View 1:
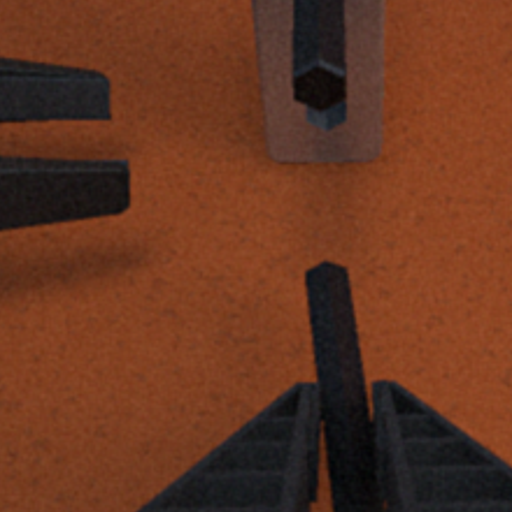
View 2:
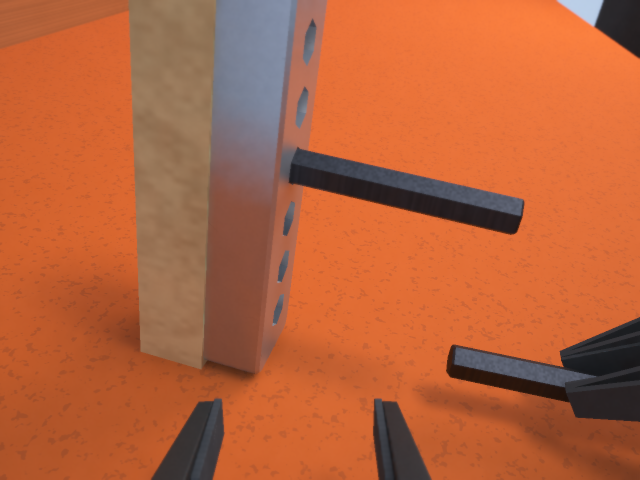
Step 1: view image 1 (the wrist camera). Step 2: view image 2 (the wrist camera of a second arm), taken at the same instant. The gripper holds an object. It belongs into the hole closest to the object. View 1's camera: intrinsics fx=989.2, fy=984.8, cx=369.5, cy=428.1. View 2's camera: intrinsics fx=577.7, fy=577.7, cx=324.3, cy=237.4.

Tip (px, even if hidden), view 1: (326, 276)
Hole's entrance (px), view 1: (326, 111)
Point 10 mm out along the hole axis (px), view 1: (326, 142)
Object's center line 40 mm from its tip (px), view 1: (350, 454)
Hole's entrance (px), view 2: (278, 309)
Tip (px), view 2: (449, 360)
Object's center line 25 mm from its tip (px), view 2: (546, 380)
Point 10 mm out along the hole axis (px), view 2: (313, 319)
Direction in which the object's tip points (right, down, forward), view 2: [-0.98, -0.19, 0.07]
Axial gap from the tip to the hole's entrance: 47 mm
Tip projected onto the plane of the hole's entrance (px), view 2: (277, 313)
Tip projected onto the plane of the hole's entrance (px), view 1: (324, 115)

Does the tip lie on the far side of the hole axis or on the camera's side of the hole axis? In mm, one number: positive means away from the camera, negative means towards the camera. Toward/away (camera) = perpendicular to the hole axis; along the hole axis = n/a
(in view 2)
0

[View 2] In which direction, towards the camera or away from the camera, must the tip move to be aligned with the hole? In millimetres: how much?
0 mm

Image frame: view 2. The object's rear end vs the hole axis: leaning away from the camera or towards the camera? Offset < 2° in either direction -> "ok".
Away

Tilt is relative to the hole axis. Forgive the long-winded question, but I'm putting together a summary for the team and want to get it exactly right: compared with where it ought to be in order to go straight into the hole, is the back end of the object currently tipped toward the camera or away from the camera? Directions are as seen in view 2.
Away
